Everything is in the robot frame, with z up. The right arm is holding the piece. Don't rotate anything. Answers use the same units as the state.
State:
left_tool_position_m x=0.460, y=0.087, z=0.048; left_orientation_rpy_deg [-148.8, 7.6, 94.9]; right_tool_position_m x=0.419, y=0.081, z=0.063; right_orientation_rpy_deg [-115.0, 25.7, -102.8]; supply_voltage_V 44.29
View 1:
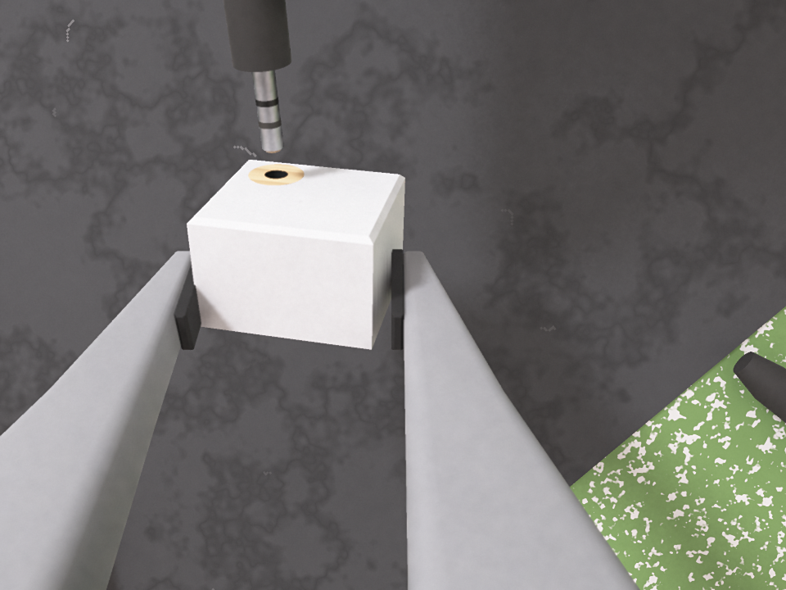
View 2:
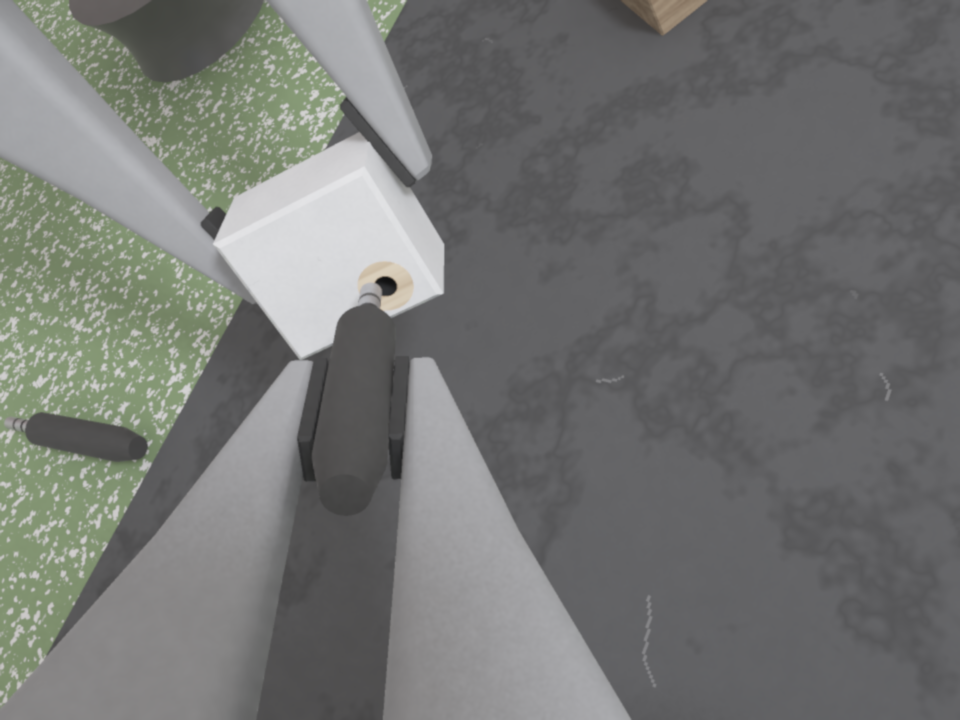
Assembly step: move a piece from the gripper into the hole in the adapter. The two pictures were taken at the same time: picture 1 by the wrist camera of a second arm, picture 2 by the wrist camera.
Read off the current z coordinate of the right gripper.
0.063

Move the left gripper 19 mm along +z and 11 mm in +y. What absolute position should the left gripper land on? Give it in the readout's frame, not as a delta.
x=0.460, y=0.098, z=0.067
